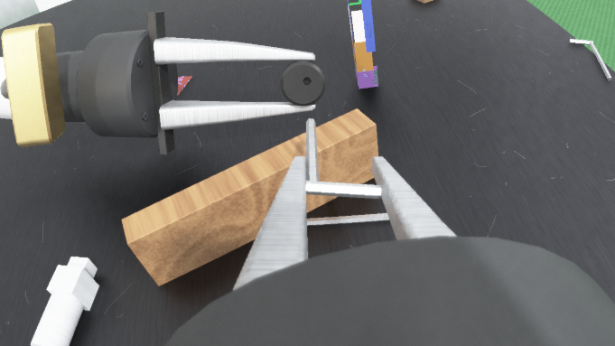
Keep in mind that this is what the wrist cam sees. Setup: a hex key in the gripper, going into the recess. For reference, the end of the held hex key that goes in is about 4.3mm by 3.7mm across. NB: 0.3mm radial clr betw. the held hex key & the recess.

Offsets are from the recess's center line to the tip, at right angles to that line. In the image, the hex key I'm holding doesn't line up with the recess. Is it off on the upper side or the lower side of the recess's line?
lower
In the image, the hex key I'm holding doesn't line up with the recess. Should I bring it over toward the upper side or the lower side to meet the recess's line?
upper
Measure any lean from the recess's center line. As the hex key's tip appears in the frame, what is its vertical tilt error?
Tip tilted up
